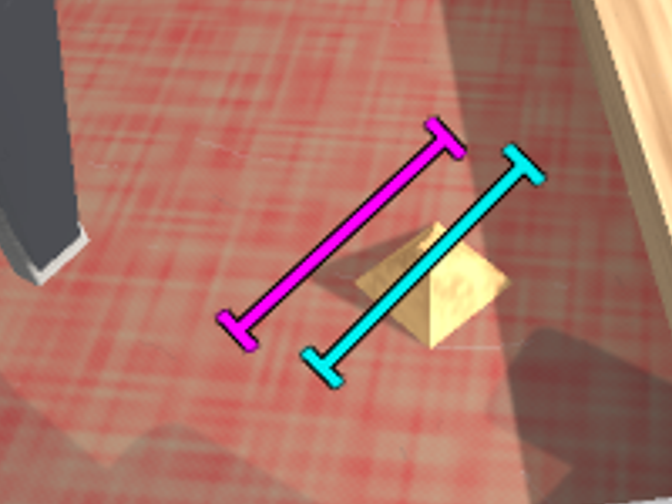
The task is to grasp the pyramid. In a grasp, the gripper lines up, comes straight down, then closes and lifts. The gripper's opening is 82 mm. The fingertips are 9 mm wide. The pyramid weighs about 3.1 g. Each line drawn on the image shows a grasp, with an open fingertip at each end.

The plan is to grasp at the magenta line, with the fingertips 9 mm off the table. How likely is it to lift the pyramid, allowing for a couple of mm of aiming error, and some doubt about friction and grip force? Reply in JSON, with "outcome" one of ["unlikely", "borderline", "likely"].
{"outcome": "unlikely"}
